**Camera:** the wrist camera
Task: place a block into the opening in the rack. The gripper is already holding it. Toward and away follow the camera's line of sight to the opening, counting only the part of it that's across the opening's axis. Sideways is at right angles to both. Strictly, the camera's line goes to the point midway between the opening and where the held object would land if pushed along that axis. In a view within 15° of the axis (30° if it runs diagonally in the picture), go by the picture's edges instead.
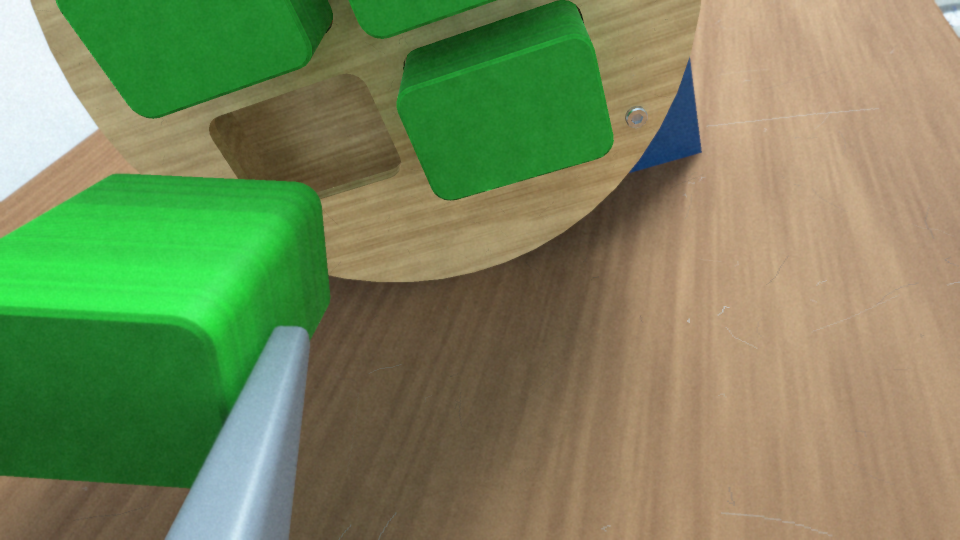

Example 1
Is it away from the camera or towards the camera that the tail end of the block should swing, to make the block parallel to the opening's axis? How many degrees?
7° away

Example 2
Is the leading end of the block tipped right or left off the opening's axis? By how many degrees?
9° right

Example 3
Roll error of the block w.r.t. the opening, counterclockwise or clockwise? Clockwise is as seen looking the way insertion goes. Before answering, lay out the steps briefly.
Across its leading end, its midline runs from (209, 180) to (232, 305)
Matched to the opening, that would run from (186, 182) to (253, 302)
So it's rolled about 20° clockwise
=> clockwise

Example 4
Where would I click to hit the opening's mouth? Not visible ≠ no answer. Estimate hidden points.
(307, 148)

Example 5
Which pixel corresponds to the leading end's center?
(221, 245)

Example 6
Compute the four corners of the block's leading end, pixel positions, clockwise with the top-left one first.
(103, 174), (317, 185), (329, 310), (136, 299)

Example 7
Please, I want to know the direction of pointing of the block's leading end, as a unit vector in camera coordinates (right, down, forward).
[0.06, -0.47, 0.88]

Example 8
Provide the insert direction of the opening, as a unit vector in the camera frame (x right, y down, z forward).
[-0.01, -0.62, 0.78]

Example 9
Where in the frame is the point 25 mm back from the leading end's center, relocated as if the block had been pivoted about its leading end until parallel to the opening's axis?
(177, 328)

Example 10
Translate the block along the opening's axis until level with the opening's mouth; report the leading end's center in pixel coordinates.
(277, 139)
